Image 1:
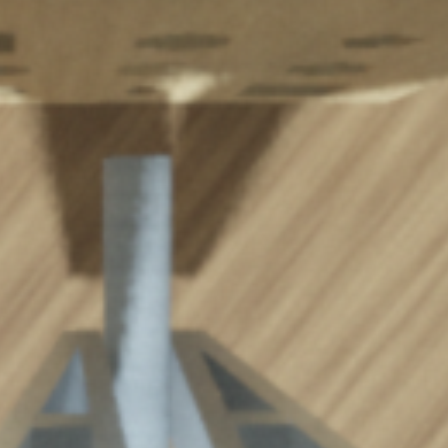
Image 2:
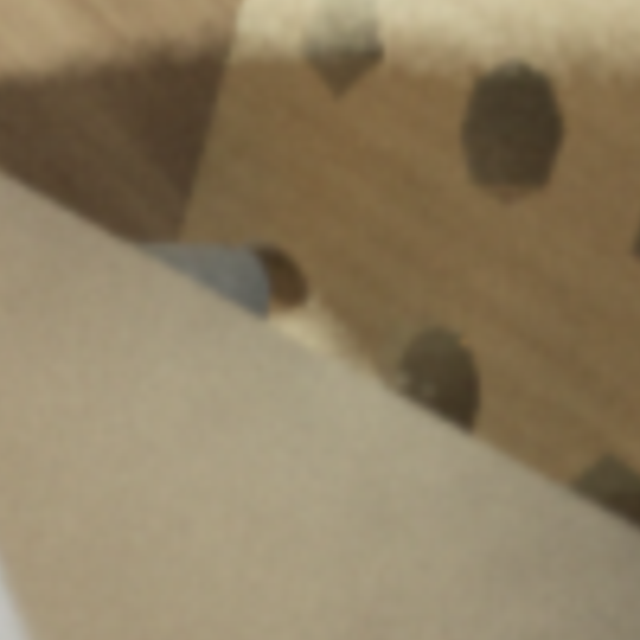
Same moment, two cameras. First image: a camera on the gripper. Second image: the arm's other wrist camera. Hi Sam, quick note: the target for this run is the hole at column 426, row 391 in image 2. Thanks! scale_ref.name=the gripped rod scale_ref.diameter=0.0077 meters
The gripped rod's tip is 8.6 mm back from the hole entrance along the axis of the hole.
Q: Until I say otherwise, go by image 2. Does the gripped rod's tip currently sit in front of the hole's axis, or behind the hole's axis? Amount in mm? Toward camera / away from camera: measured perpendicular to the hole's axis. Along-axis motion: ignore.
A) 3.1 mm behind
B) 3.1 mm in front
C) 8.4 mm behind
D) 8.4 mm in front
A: C
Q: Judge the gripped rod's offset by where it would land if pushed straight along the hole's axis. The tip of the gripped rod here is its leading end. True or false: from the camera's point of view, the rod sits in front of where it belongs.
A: False
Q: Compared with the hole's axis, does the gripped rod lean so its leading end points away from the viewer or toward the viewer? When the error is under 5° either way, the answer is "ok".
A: ok
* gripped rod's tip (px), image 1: [136, 158]
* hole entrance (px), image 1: [159, 70]
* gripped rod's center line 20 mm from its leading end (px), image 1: [137, 332]
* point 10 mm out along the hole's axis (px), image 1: [158, 165]
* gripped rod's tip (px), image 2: [235, 302]
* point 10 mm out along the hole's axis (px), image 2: [295, 391]
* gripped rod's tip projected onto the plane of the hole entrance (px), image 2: [343, 304]
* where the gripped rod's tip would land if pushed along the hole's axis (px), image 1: [137, 82]
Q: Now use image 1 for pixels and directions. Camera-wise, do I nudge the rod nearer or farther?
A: nearer
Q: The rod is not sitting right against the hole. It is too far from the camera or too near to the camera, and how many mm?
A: Too far from the camera, by 9.8 mm.
